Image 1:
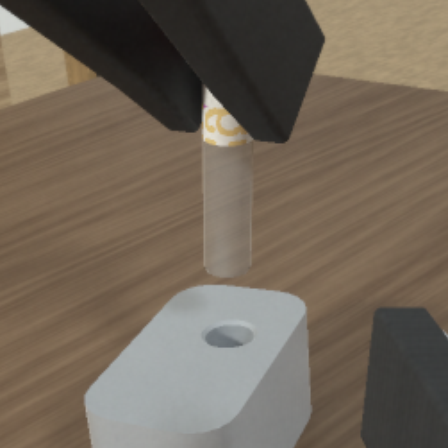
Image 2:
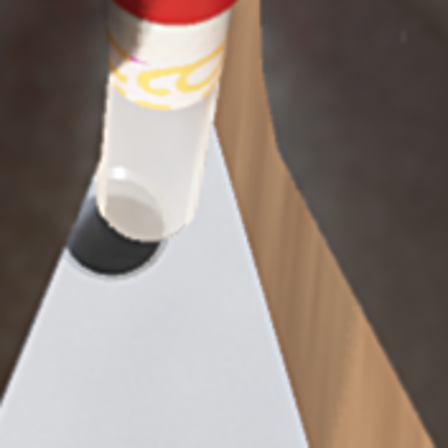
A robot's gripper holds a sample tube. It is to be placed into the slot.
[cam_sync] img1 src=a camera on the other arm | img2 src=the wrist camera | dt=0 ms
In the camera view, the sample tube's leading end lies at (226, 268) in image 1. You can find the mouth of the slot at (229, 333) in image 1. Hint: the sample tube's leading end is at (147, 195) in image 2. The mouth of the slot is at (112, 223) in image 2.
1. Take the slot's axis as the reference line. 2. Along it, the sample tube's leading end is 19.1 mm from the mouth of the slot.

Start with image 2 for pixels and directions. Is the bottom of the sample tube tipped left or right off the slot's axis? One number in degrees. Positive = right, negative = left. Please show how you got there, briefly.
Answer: Bottom at (147, 195)
30 mm back along its center line: (163, 44)
If it were straight, that would be at (132, 53)
The difference has a component of 32.4 px right
At about 12.5 px/mm, that's 32.4 / 12.5 = 2.6 mm
Its top leans asin(2.6 / 30) = 5° that way, so its bottom points left
So: -5

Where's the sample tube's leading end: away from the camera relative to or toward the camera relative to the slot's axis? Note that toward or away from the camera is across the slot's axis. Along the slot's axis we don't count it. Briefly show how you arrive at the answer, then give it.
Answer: Image 2: bottom at (147, 195), slot at (112, 223)
Image 1: bottom at (226, 268), slot at (229, 333)
Let g be the gap along the axis, d the offset away from image 2's camera, and s the offset to the right in image 2
s ≈ 3.8 mm
In image 2 it looks 2.0 mm out along the axis: 0.36 g + 0.93 d - 0.03 s = 2.0
In image 1 it looks 13.5 mm out along the axis: 0.87 g + 0.42 d - 0.25 s = 13.5
Solving: g = 19.1 mm, d = -5.1 mm
So: toward

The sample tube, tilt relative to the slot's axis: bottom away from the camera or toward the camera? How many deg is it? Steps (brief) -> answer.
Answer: If it were straight, the sample tube would be seen about 22° from end-on
It's seen about 23° from end-on
Its top leans 23 - 22 = 1° away from the camera, so its bottom points toward the camera
So: 1° toward
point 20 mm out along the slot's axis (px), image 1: (222, 251)
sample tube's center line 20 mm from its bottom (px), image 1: (227, 178)
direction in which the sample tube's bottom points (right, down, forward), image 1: [0.05, 0.89, 0.45]
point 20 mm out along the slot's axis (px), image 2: (100, 147)
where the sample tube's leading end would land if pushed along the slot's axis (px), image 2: (154, 265)
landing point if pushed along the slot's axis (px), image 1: (233, 347)
